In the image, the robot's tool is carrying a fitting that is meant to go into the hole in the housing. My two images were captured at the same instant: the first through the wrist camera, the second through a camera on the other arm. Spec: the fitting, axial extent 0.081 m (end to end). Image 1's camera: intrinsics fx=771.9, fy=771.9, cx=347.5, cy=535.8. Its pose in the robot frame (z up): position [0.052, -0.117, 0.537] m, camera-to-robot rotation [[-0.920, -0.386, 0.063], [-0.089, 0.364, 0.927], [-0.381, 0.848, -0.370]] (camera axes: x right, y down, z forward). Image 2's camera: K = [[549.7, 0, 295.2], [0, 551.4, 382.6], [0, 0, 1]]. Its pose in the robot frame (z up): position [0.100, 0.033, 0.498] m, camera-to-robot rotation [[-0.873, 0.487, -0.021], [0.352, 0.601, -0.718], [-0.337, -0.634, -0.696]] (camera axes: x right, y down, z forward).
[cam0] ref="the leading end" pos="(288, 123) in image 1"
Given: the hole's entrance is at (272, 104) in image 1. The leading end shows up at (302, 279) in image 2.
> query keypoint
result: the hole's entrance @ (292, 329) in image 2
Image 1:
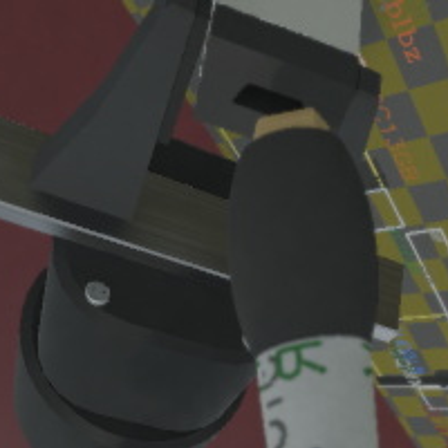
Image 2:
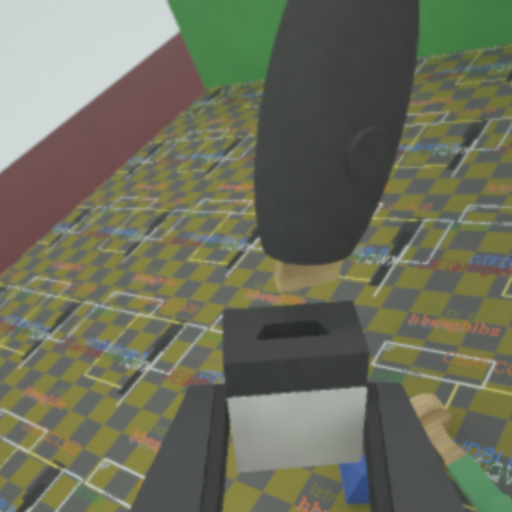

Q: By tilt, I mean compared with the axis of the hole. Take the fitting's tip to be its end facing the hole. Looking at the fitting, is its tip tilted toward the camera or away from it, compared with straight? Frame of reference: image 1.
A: toward
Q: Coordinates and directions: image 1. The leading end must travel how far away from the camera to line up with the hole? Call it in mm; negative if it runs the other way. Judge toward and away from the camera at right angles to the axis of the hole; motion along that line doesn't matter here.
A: 2.9
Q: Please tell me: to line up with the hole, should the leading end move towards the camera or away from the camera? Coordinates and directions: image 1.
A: away
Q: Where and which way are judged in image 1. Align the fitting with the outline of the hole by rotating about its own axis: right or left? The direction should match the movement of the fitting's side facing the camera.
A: right
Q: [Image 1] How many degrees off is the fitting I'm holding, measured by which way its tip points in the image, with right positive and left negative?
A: -10°
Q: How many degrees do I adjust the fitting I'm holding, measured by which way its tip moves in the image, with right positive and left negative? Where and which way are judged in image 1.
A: 10°
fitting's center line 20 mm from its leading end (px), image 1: (301, 243)
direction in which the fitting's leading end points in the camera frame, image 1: [-0.11, -0.96, 0.27]
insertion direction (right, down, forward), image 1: [0.05, -0.93, 0.37]
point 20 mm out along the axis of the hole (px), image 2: (288, 203)
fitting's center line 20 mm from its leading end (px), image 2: (329, 145)
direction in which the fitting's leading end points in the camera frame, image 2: [-0.16, 0.73, 0.66]
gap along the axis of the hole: 6.7 mm
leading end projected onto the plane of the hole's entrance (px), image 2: (303, 316)
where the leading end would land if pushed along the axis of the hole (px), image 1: (291, 89)
